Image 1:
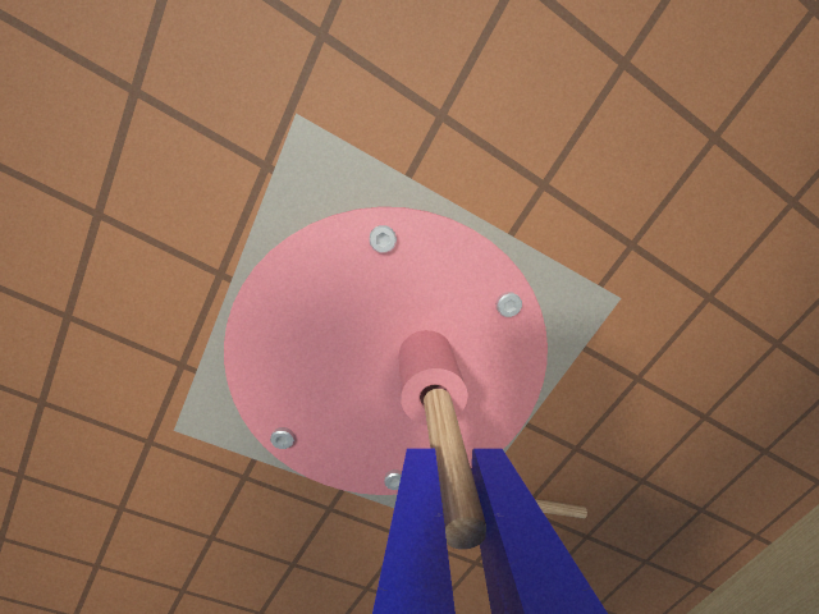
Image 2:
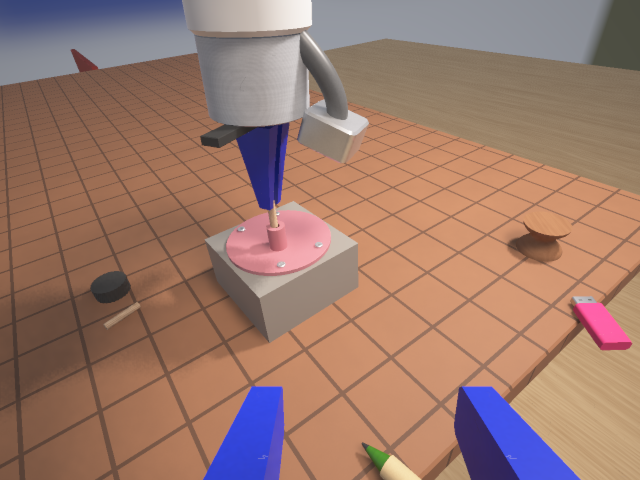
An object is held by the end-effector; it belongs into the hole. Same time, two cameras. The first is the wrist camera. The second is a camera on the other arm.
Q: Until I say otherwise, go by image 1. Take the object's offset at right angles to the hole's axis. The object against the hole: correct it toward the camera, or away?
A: toward the camera
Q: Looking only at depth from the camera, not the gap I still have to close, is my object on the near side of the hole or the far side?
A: It's on the far side.
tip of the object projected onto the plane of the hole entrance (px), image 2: (274, 225)
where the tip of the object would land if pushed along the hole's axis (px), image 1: (437, 400)
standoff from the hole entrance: 0 mm
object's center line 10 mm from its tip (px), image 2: (272, 215)
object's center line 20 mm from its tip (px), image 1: (451, 468)
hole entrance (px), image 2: (275, 225)
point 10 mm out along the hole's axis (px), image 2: (273, 215)
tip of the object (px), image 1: (437, 400)
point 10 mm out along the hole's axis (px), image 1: (440, 426)
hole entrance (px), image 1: (434, 398)
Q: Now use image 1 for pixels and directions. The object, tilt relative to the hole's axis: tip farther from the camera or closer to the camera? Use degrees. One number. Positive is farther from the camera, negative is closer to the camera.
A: -0.1
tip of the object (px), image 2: (274, 225)
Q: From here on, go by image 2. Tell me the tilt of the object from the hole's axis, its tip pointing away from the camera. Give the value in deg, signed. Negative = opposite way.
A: -0.2
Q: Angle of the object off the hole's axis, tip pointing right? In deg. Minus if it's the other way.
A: 0.0
